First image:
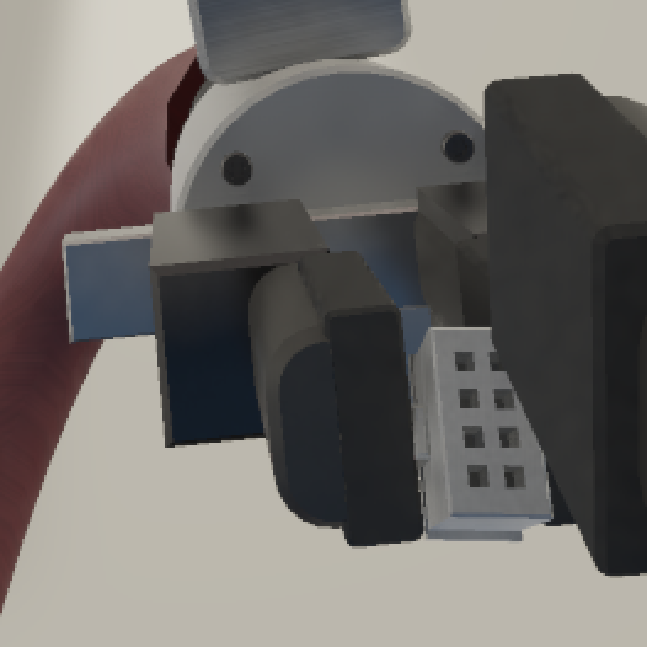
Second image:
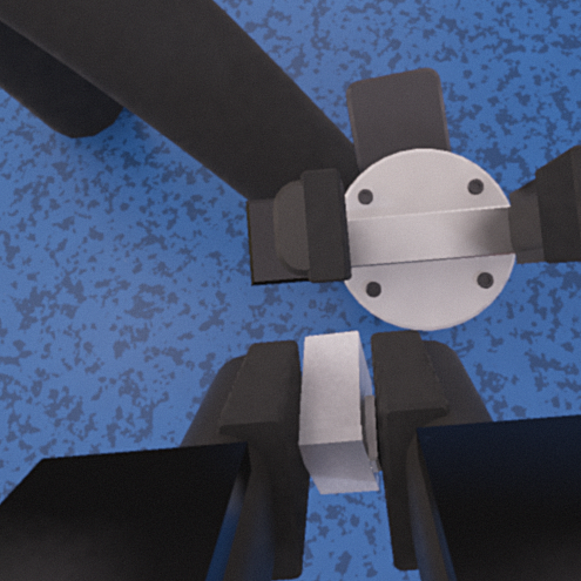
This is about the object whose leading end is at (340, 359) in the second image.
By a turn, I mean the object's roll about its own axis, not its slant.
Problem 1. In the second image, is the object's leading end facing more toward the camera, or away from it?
Away
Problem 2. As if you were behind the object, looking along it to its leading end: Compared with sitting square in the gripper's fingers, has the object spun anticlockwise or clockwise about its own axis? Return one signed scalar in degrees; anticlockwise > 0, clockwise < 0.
6
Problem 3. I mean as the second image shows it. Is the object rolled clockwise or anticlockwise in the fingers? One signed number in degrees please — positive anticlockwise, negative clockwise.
6
